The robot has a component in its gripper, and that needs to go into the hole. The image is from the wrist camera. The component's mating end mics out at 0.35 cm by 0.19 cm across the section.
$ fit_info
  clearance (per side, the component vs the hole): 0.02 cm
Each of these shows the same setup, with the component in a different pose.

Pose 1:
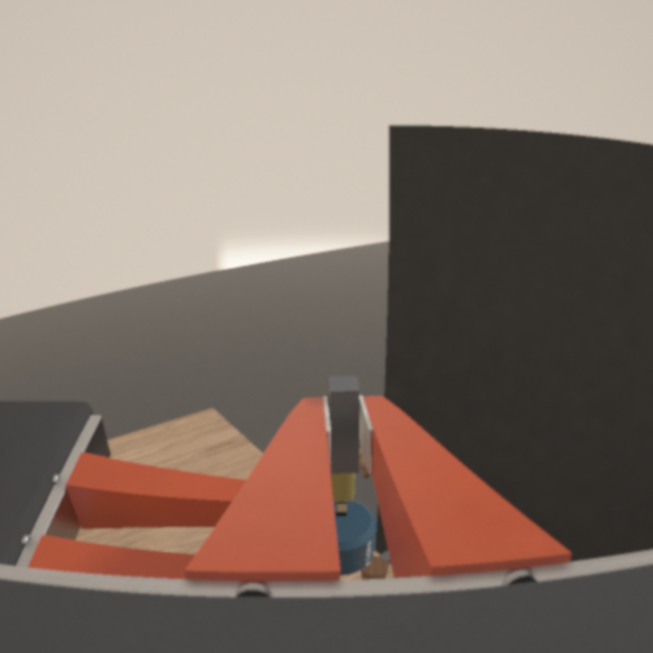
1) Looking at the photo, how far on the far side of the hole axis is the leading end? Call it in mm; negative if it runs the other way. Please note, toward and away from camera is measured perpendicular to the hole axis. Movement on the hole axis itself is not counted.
0.0

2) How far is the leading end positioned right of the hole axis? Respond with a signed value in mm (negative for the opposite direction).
0.0

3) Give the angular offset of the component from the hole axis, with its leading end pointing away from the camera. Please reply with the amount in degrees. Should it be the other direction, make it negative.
0

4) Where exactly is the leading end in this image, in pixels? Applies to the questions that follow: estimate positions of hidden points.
(341, 510)

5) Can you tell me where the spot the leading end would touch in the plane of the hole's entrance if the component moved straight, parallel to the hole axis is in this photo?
(341, 514)

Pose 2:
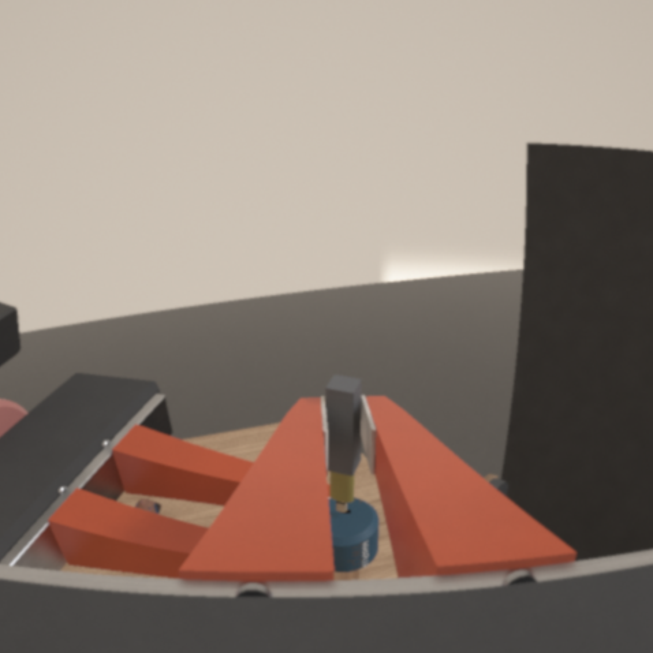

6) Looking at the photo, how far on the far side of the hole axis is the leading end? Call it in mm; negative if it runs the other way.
-1.6

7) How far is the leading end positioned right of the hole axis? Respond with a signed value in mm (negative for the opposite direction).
-1.5

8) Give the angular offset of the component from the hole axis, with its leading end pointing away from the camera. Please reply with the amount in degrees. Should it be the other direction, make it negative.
2

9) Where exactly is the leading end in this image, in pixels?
(341, 510)

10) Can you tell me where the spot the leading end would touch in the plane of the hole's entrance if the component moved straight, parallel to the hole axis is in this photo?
(341, 514)

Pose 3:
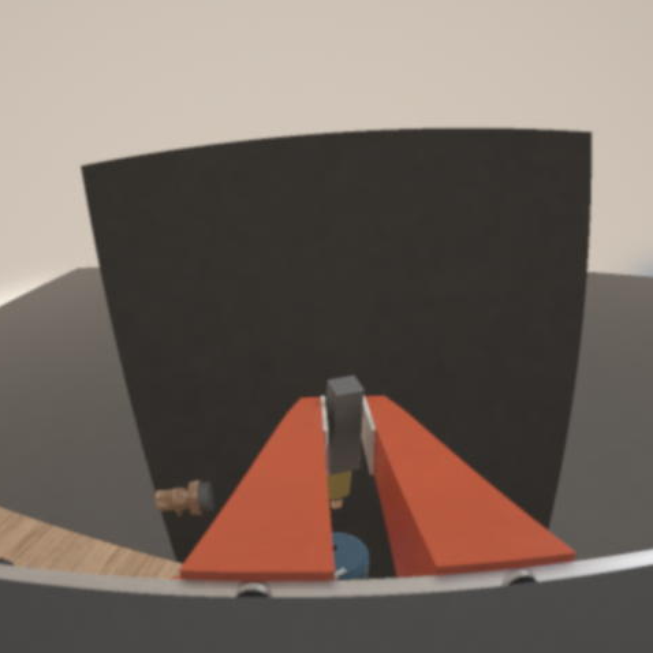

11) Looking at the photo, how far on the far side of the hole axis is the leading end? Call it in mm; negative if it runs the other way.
-2.0

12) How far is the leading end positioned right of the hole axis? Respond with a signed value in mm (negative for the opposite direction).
1.2

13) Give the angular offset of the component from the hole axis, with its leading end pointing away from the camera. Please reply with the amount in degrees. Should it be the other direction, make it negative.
3

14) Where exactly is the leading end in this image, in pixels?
(336, 506)

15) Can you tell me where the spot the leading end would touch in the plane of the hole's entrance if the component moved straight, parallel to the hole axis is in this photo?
(335, 552)

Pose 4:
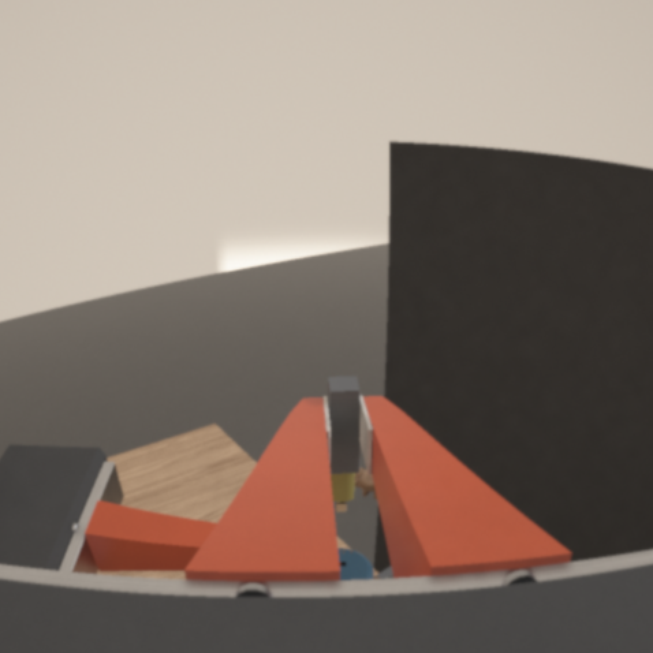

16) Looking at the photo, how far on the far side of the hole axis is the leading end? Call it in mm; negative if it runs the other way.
0.7

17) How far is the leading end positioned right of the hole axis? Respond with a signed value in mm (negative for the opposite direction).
-0.7

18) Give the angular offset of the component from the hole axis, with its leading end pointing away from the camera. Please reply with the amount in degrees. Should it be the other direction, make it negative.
0

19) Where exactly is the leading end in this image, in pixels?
(341, 510)

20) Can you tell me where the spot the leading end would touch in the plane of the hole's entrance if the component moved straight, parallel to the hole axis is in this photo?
(339, 562)

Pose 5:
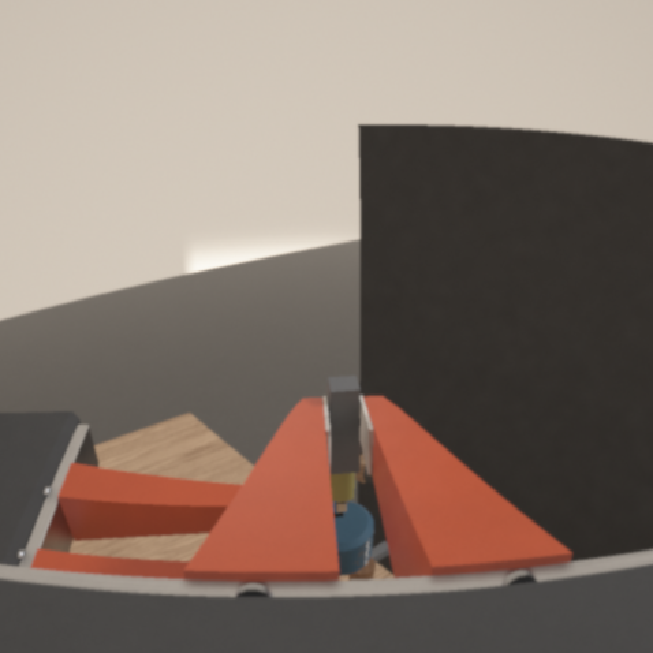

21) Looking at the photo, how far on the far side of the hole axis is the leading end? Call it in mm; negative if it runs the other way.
-0.3

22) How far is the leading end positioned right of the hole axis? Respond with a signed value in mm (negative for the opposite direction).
1.0

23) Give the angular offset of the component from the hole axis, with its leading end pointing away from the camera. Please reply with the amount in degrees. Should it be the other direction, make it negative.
0

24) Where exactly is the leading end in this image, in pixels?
(341, 510)

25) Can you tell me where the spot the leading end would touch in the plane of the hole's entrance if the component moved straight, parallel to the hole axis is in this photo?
(341, 515)

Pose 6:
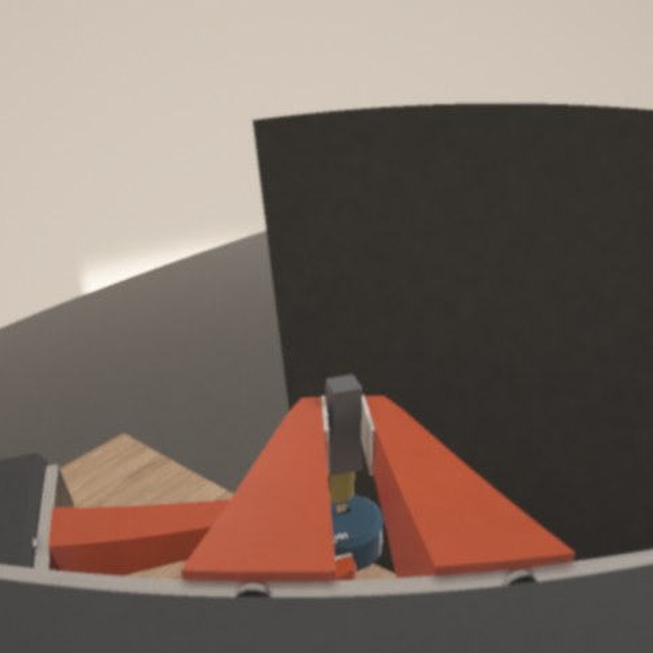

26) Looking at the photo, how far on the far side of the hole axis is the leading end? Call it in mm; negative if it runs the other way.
0.2

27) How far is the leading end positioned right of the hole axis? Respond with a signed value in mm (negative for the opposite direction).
-1.3

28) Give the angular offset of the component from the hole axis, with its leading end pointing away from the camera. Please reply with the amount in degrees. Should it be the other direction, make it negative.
-1

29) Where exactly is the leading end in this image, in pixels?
(341, 510)

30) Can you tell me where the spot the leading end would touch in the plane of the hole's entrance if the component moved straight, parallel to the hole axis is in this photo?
(341, 510)

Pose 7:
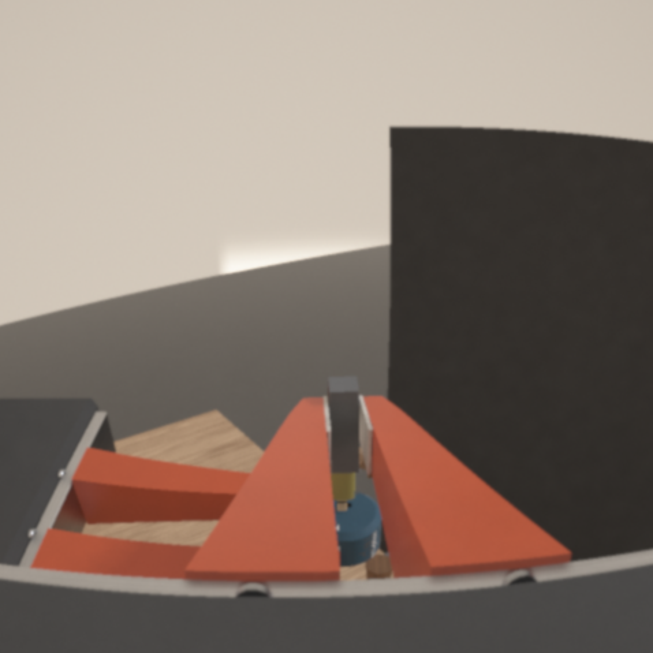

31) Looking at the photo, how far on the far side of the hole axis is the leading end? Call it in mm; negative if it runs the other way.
-2.0

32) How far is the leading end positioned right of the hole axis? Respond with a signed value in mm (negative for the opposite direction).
-1.5

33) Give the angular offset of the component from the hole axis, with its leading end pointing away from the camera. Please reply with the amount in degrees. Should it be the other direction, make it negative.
1

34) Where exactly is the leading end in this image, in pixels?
(342, 508)

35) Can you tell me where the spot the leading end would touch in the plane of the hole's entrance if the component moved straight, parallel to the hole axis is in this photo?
(342, 509)

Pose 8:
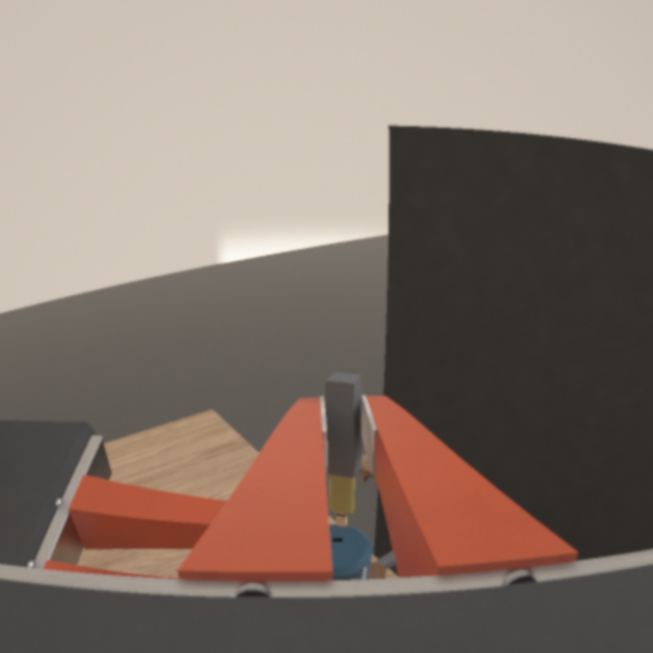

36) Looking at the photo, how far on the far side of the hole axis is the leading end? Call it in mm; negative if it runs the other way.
-5.6

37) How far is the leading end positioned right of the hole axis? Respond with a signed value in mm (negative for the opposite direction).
1.1

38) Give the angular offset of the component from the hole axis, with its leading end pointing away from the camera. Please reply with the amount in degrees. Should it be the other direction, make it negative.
-13

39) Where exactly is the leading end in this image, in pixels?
(341, 524)

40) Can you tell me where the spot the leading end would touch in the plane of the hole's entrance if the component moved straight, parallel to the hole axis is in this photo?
(340, 551)
